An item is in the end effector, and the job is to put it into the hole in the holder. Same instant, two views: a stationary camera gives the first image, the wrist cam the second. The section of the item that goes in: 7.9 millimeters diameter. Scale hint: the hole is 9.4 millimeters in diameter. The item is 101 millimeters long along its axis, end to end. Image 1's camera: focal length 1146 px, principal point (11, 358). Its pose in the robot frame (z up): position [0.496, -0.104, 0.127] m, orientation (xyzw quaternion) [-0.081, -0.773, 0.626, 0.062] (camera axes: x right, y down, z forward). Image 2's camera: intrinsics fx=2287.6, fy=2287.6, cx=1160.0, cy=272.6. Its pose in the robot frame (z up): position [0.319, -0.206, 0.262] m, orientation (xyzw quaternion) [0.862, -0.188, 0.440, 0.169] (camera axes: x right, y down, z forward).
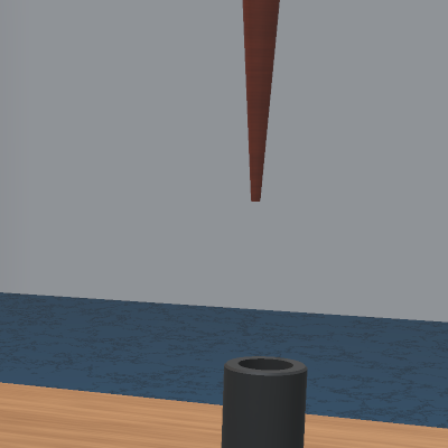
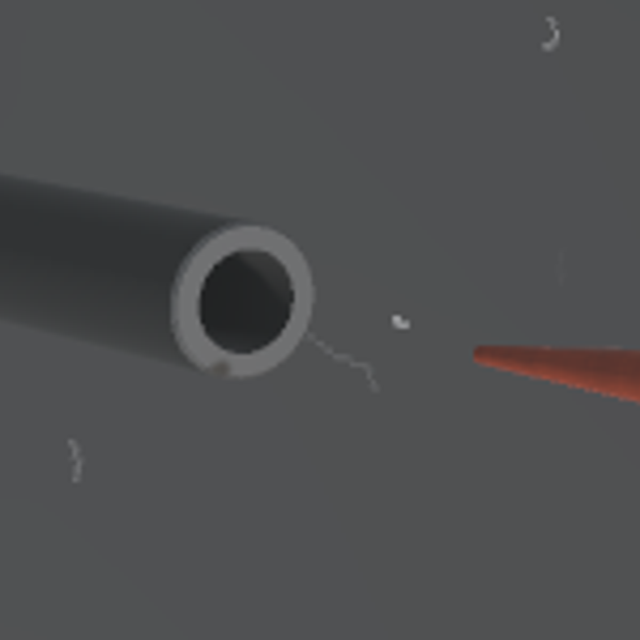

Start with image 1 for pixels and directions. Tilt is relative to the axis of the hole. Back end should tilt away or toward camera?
away

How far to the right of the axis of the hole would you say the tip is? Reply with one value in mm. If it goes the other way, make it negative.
-2.7

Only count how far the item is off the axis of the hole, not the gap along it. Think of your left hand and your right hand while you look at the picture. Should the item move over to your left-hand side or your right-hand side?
It should move over to the right-hand side.

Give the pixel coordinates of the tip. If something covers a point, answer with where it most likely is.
(255, 201)

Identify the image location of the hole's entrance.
(265, 364)

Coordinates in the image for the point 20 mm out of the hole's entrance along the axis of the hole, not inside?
(270, 249)

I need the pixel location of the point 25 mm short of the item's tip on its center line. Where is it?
(259, 48)

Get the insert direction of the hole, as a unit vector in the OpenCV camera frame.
[0.01, 0.98, 0.21]

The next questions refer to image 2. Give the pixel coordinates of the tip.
(480, 354)

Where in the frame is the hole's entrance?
(246, 301)

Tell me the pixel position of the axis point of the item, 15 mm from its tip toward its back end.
(607, 371)

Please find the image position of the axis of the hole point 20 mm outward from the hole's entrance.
(390, 333)

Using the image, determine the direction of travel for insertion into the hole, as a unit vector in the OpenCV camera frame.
[-0.82, -0.13, 0.56]

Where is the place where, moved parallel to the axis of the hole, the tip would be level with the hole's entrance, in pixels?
(274, 308)

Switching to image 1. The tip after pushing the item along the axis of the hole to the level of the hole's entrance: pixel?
(249, 362)
